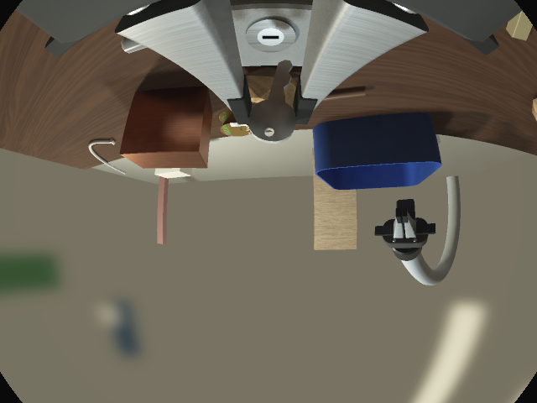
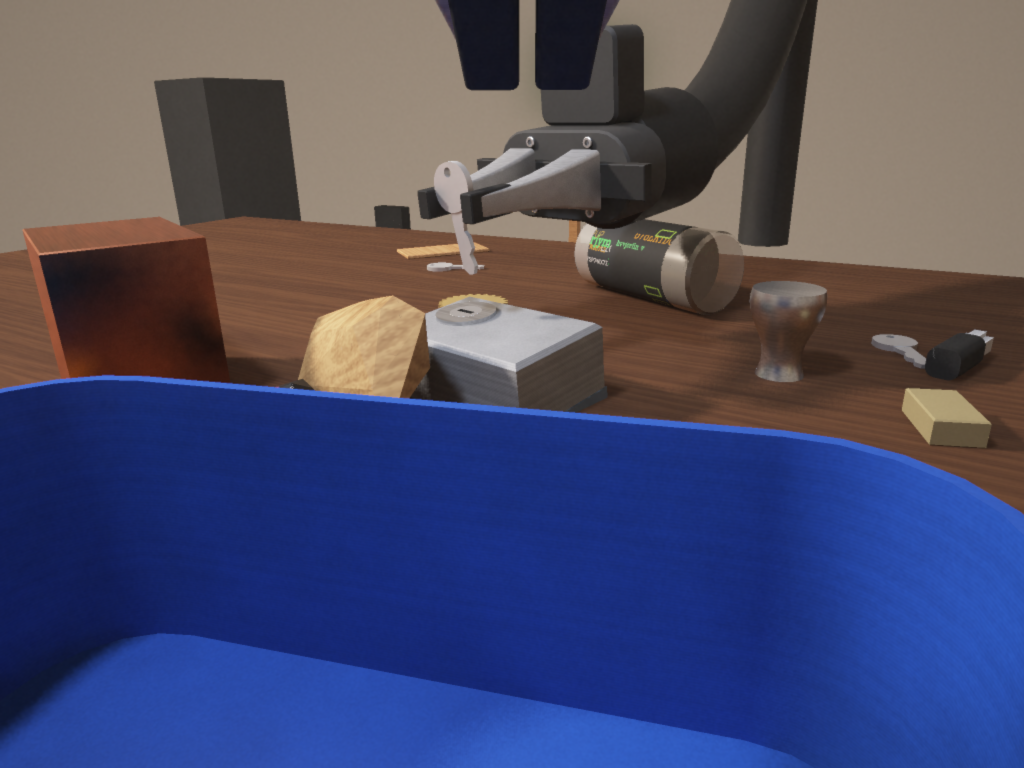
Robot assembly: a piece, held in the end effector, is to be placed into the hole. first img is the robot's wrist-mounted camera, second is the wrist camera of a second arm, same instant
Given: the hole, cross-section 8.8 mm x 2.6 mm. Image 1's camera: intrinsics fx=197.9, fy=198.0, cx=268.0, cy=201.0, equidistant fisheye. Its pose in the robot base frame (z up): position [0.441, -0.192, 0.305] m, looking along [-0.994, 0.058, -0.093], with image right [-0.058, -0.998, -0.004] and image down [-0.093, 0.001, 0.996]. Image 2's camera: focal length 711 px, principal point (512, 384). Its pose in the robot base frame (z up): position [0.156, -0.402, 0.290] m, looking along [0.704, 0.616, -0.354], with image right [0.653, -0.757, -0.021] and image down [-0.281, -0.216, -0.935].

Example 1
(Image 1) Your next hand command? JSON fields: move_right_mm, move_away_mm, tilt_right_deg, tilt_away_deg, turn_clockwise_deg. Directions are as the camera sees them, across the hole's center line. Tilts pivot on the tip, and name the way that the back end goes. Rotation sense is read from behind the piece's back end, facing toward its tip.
{"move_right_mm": -8.2, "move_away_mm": -1.1, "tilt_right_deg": 12, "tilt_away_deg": 3, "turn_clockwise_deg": 0}
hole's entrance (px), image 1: (270, 37)
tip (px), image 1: (287, 61)
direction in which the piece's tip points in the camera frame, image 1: [0.22, -0.98, 0.03]
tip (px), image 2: (473, 273)
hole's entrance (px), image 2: (465, 311)
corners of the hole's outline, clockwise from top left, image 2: (456, 310), (461, 308), (475, 312), (470, 313)
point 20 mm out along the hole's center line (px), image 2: (460, 266)
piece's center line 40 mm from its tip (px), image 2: (450, 176)
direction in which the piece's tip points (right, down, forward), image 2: [0.21, 0.95, 0.24]
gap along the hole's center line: 18 mm
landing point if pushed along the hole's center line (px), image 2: (477, 315)
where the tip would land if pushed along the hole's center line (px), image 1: (286, 38)
